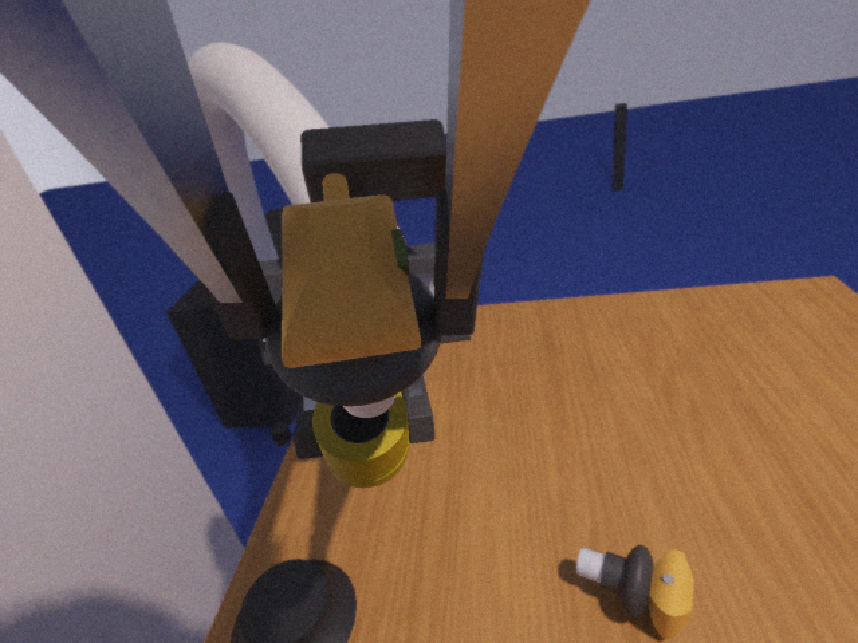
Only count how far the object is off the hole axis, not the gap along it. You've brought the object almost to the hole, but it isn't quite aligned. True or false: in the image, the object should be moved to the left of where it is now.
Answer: True
